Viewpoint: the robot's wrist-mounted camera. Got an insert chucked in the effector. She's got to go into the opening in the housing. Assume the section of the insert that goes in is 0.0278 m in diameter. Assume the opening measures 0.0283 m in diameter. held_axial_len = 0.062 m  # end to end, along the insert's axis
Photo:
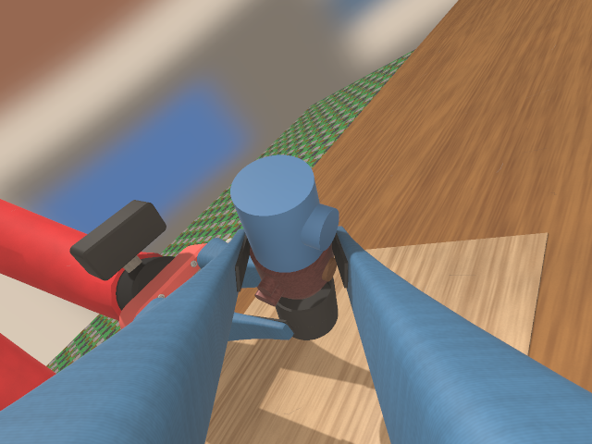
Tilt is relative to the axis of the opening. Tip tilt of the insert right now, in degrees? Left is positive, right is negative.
-2°
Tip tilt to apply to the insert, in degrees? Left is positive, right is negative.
+2°
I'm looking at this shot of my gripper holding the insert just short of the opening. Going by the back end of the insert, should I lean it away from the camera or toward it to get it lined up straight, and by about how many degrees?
Away from the camera, 8°
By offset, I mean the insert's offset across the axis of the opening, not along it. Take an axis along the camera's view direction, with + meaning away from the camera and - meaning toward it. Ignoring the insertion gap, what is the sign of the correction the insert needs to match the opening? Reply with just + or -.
-
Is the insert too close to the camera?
No.
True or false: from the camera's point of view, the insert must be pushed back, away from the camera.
False
